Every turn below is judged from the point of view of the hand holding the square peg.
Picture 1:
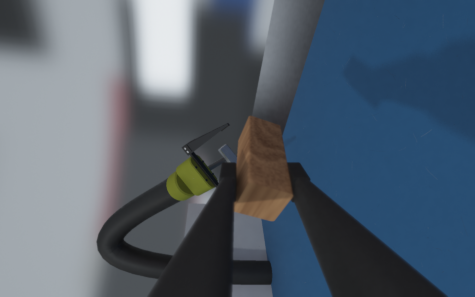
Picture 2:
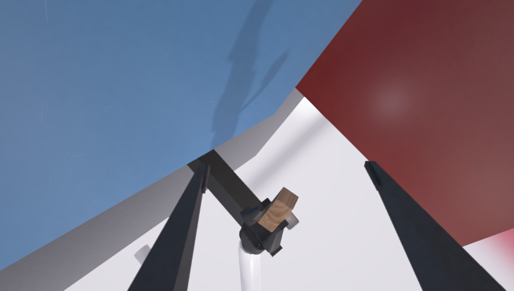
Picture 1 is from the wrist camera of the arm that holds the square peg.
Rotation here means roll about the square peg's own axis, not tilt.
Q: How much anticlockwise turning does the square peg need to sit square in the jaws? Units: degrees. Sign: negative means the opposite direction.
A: +19.4
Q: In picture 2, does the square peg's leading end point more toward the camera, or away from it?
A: toward
